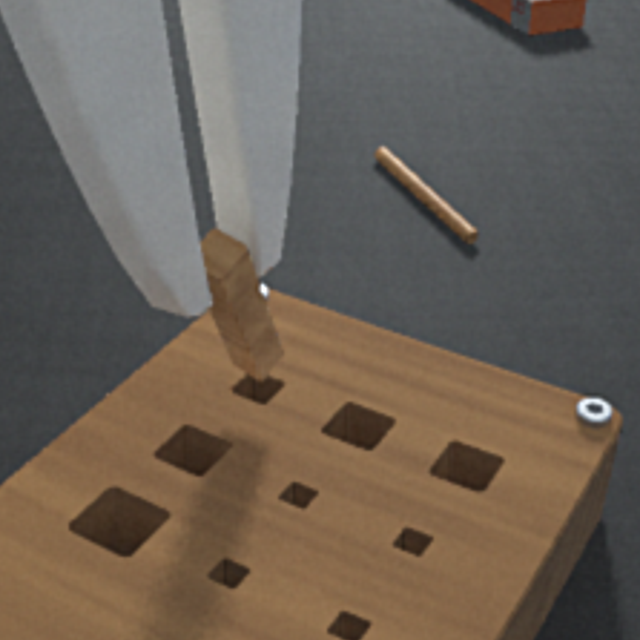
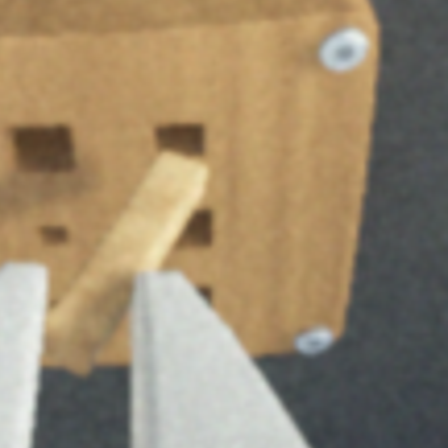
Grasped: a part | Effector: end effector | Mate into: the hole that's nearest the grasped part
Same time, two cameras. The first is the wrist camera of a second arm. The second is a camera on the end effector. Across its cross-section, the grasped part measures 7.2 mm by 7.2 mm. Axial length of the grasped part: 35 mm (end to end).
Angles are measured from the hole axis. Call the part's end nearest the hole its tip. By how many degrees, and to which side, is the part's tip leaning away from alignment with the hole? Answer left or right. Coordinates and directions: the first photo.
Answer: 11 degrees, right
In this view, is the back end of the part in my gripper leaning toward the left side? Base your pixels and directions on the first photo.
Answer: Yes
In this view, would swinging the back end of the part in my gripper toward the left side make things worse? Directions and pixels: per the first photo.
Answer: Yes
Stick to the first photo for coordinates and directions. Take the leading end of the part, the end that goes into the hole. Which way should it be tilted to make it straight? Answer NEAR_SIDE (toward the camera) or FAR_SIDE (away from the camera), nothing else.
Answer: NEAR_SIDE
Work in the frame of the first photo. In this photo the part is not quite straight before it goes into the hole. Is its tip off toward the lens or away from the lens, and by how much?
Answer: Away from the lens, 25°
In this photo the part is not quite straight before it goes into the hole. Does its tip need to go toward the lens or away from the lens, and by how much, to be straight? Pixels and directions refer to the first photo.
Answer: Toward the lens, 25°
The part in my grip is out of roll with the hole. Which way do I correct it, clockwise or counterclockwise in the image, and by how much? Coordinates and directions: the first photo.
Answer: Counterclockwise, by 8°.
